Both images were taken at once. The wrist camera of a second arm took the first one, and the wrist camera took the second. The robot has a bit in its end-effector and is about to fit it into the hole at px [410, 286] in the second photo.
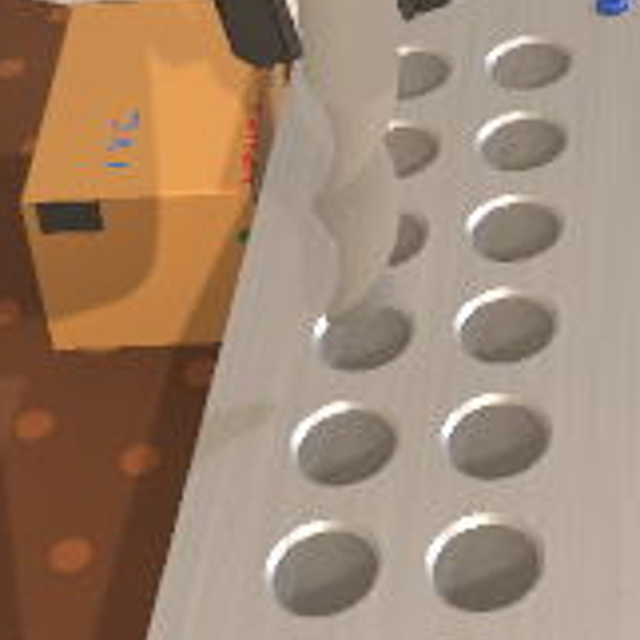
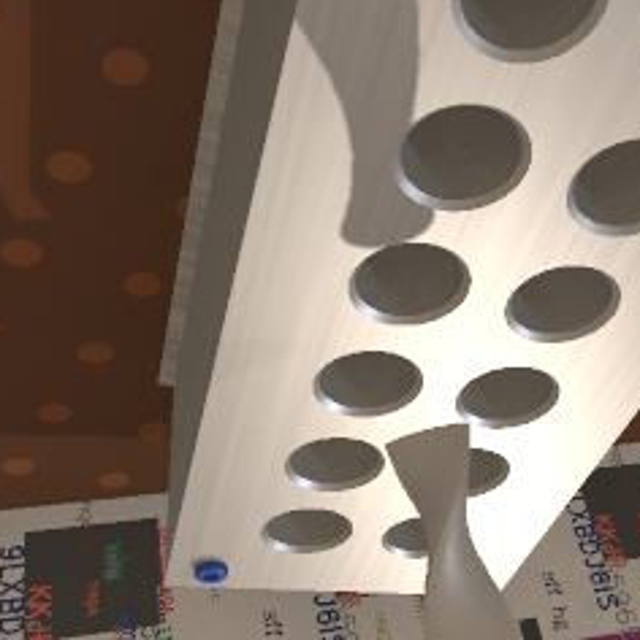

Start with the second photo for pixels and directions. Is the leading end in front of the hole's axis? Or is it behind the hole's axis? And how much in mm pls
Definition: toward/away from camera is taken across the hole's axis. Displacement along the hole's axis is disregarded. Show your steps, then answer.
The second photo: leading end at [427, 434], hole at [410, 286]
The first photo: leading end at [360, 303], hole at [363, 332]
Let g be the gap along the axis, d the offset away from the second photo's camera, and s the offset to the right in the second photo
s ≈ -0.1 mm
In the second photo it looks 14.0 mm out along the axis: 0.74 g + 0.67 d = 14.0
In the first photo it looks 3.0 mm out along the axis: 0.73 g - 0.68 d + 0.04 s = 3.0
Solving: g = 11.6 mm, d = 8.1 mm
Answer: 8.1 mm behind

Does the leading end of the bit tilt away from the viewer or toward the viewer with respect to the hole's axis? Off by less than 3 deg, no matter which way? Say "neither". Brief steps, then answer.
If it were straight, the bit would be seen about 56° from end-on
It's seen about 74° from end-on
Its tail end leans 74 - 56 = 18° away from the viewer, so its leading end points toward the viewer
Answer: Toward

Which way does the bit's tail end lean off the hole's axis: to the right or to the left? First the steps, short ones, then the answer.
Leading end at [427, 434]
10 mm back along its center line: [449, 538]
If it were straight, that would be at [438, 528]
The difference has a component of 10.0 px to the right
At about 11.24 px/mm, that's 10.0 / 11.24 = 0.9 mm
Its tail end leans asin(0.9 / 10) = 5° that way, so its leading end points to the left
Answer: Right
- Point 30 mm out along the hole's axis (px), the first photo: [308, 119]
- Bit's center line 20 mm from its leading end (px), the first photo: [355, 193]
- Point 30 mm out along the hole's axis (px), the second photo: [445, 575]
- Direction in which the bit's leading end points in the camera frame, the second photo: [-0.22, -0.92, 0.32]
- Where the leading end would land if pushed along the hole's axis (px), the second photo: [415, 339]
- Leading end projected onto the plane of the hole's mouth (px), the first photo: [380, 382]
